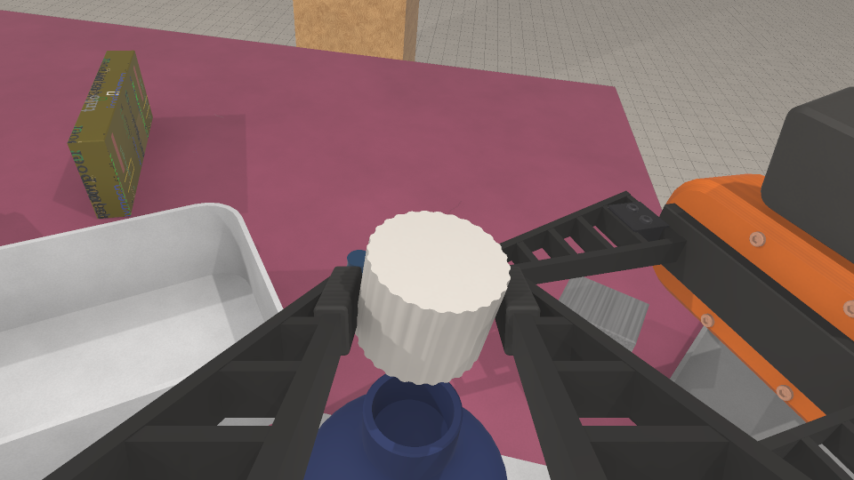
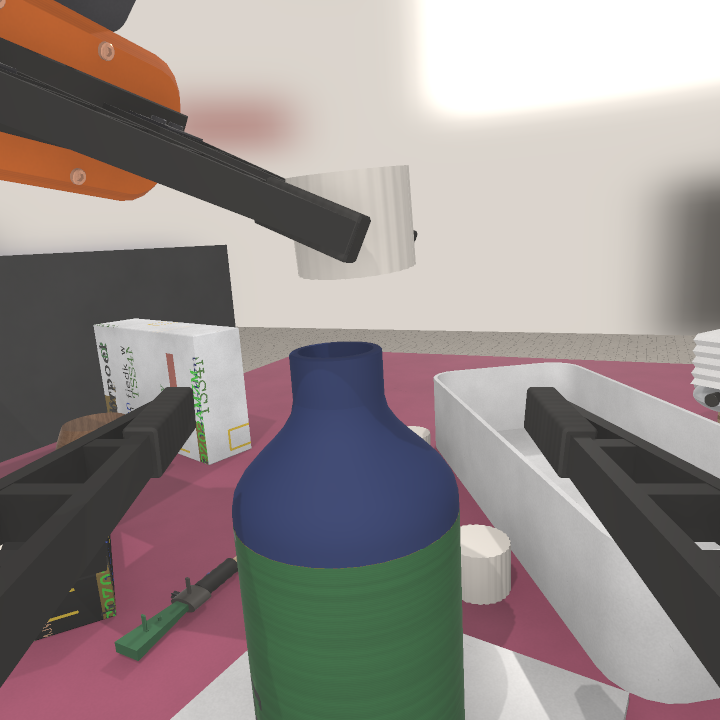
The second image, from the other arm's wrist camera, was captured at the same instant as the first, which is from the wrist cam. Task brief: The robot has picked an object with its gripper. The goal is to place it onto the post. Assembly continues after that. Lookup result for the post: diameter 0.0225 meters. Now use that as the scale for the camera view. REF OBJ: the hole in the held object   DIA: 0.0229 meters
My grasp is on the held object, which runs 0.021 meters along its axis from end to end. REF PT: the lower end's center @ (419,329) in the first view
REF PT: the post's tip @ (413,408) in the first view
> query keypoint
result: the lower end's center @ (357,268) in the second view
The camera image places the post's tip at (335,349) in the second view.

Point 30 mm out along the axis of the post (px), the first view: (424,320)
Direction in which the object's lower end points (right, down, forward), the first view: [-0.19, 0.74, 0.65]
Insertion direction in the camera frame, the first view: [-0.09, 0.75, 0.65]
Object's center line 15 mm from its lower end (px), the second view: (350,201)
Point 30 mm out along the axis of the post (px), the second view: (326,221)
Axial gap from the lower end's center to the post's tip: 19 mm
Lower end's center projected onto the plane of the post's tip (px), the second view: (361,349)
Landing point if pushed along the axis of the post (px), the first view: (413,382)
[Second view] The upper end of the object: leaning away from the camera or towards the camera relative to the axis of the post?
Towards
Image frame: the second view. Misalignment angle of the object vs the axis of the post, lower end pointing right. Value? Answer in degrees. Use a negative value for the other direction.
3
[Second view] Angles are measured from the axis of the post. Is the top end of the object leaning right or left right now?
Left
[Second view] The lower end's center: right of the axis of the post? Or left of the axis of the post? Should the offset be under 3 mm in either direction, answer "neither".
Right
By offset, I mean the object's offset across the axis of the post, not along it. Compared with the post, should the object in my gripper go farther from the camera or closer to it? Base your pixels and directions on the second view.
It should go farther from the camera.
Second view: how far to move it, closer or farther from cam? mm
farther, 2 mm
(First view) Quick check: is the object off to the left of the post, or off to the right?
It's off to the left.
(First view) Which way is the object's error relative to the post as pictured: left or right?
Left
